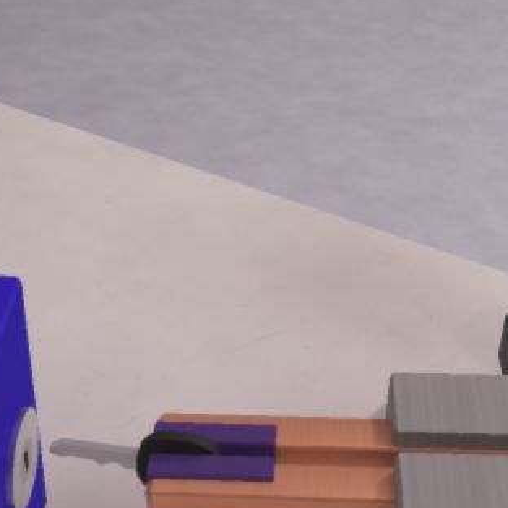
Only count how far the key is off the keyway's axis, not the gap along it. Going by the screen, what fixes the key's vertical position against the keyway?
Bring it lower
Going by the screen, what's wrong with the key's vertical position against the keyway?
It's high
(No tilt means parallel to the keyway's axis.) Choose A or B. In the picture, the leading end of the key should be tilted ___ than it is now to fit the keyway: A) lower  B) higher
A
